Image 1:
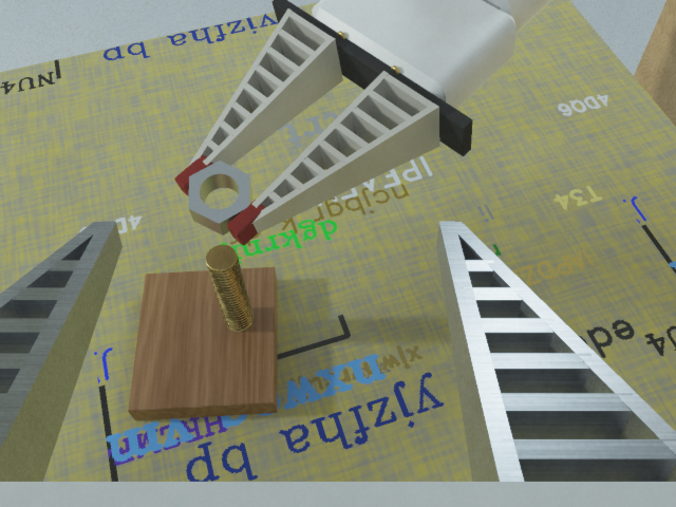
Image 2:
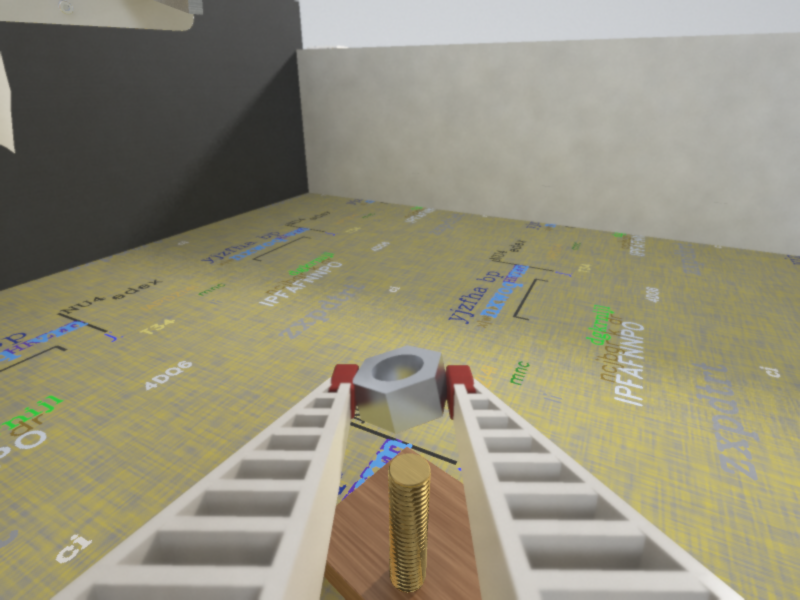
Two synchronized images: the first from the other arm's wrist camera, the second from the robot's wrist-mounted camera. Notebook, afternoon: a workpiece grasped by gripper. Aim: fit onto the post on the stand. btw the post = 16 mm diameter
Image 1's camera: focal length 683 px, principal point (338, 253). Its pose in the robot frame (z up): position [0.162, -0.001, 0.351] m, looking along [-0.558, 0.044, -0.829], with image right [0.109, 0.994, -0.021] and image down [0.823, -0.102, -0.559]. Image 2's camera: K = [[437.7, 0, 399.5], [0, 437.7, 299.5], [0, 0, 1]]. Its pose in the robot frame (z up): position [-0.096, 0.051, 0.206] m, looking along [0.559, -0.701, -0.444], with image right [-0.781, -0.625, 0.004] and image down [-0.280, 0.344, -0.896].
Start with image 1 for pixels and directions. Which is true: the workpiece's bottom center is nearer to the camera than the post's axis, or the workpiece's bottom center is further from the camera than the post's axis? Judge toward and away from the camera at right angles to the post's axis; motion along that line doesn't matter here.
Further

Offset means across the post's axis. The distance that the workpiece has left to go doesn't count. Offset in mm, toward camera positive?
-2 mm

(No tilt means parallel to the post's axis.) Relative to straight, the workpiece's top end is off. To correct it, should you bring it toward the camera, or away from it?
away

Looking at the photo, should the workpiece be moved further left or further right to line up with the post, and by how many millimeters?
Further left, 7 mm
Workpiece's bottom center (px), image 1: (223, 204)
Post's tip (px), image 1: (221, 257)
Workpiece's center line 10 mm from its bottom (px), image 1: (220, 195)
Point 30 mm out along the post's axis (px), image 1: (210, 219)
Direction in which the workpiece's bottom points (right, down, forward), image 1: [-0.03, 0.35, 0.94]
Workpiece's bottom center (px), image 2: (406, 404)
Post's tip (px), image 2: (409, 468)
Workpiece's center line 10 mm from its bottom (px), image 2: (399, 377)
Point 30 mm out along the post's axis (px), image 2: (410, 403)
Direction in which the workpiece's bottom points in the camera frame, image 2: [0.20, 0.93, 0.31]
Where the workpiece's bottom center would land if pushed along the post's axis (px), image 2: (405, 484)
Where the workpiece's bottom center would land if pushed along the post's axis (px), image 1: (235, 250)
